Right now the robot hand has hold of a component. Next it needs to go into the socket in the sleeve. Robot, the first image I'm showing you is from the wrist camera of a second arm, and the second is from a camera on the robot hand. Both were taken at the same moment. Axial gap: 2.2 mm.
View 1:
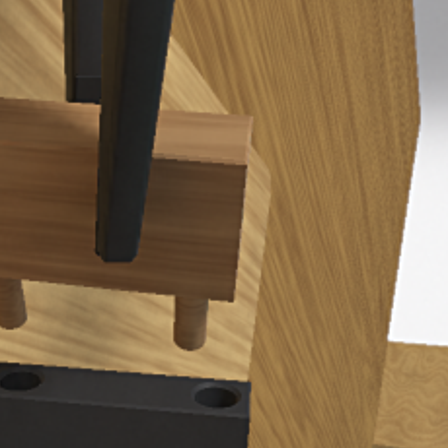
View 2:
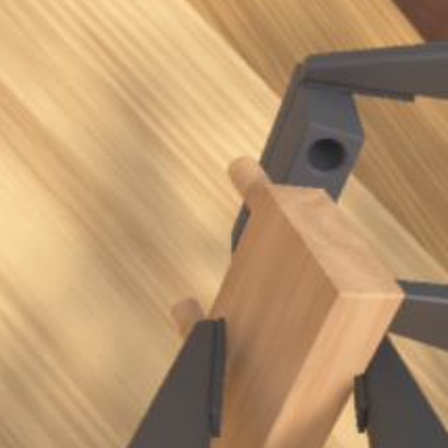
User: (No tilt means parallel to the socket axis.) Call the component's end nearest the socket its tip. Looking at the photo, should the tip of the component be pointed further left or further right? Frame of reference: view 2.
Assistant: It should be pointed further right.

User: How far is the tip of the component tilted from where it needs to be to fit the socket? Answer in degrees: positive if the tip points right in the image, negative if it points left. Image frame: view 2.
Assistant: -20°

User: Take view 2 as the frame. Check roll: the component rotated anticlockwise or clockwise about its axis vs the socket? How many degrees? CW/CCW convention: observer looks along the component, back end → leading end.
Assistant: 2 deg clockwise

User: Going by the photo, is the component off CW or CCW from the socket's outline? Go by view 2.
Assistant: It's off 2° CW.

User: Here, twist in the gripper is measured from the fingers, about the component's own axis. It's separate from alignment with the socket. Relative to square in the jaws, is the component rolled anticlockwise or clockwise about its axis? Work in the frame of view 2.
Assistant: clockwise

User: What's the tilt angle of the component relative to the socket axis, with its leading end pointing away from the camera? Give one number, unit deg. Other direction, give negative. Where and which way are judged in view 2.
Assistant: -7

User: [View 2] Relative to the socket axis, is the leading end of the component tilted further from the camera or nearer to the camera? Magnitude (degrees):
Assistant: 7 deg nearer
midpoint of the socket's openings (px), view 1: [116, 386]
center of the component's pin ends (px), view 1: [99, 330]
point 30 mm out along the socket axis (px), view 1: [117, 192]
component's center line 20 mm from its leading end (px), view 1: [92, 238]
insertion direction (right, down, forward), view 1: [0.00, 0.91, 0.42]
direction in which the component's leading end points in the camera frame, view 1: [0.03, 0.69, 0.72]
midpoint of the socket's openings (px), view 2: [295, 228]
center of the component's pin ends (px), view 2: [211, 239]
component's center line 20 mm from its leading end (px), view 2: [256, 319]
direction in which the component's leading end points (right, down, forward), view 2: [-0.41, -0.55, 0.73]
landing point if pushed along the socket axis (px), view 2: [211, 232]
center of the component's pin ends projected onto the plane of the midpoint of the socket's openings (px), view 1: [99, 342]

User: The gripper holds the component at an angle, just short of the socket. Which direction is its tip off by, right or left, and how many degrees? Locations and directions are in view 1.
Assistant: Right, 2 degrees
